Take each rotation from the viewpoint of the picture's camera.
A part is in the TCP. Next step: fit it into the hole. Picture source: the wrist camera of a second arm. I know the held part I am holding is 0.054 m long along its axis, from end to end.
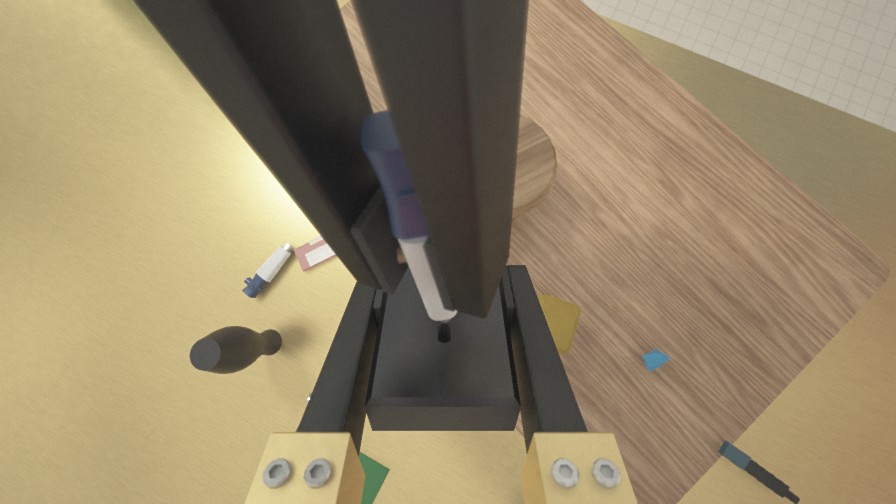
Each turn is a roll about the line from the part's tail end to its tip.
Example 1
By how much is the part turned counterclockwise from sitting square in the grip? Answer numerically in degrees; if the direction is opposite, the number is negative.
29.6

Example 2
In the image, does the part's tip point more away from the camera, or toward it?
Away
